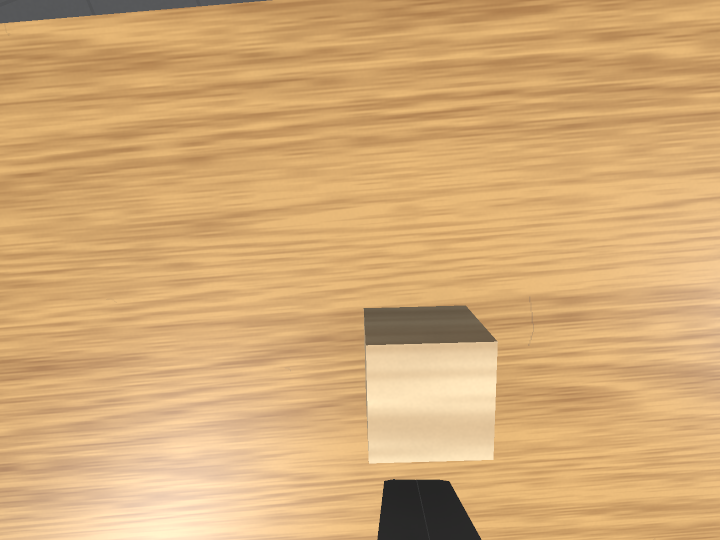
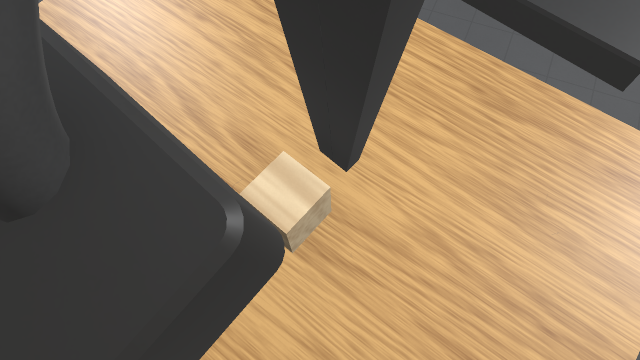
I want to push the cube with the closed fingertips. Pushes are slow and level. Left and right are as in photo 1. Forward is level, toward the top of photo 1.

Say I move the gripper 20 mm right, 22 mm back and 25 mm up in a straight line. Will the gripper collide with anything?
No.
